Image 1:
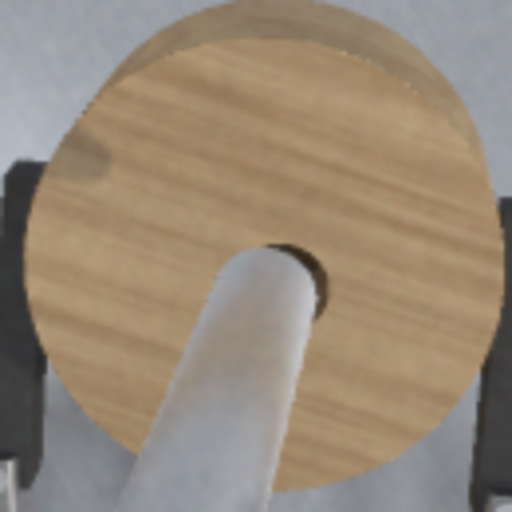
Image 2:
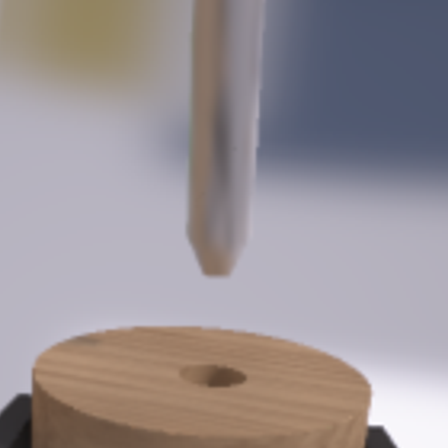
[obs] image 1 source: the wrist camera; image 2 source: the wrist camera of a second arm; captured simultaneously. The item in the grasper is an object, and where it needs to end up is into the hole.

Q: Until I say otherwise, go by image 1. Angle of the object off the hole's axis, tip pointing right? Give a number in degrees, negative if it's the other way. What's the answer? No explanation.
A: 2.5

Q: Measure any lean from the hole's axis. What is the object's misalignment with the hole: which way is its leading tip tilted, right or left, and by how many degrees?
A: Right, 2.5 degrees

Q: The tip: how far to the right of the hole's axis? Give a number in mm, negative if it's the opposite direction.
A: -1.7

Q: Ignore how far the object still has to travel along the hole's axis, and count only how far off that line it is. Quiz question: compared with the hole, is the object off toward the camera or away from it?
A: Toward it

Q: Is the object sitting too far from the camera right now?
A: No
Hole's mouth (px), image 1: (281, 289)
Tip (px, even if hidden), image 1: (271, 276)
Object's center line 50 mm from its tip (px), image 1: (212, 452)
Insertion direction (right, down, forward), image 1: [0.00, -0.23, 0.97]
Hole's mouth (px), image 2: (212, 375)
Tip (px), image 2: (217, 274)
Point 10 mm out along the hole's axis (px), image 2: (216, 326)
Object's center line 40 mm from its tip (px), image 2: (226, 56)
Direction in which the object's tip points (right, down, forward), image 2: [0.00, 0.93, 0.37]
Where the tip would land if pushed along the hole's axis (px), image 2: (209, 361)
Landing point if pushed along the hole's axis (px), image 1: (280, 230)
